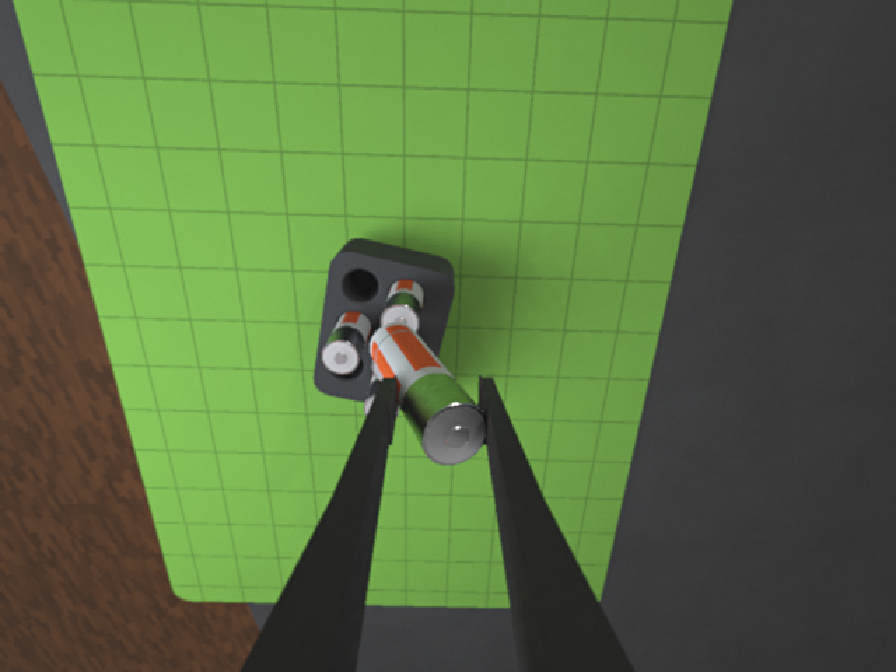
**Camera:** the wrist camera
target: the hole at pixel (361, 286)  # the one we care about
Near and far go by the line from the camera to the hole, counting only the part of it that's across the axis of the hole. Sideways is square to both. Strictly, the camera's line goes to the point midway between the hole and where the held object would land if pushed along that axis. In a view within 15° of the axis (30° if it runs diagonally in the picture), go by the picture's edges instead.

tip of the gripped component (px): (394, 345)
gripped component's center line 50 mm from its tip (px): (437, 408)
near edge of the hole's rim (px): (366, 271)
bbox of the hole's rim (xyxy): [343, 269, 378, 302]
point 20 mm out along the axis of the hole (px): (354, 298)
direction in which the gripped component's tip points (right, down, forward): [-0.34, -0.34, 0.88]
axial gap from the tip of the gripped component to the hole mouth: 87.8 mm
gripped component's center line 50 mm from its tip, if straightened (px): (376, 420)
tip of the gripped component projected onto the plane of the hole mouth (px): (410, 276)
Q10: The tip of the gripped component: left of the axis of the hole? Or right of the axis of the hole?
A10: right
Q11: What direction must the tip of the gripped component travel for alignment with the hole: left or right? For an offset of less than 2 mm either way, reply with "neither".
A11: left
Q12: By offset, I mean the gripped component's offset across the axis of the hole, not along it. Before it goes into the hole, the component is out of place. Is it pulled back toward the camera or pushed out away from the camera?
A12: Pulled back
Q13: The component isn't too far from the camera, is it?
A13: No, it isn't.
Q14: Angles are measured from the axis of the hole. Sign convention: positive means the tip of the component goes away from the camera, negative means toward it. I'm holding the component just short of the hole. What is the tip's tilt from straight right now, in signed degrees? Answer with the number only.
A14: 10
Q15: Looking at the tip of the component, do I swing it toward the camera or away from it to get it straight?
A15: Toward
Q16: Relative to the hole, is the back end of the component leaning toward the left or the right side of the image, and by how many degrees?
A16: Toward the right side, 17 degrees
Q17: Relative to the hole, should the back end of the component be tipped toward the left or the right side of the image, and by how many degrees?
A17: Toward the left side, 17 degrees
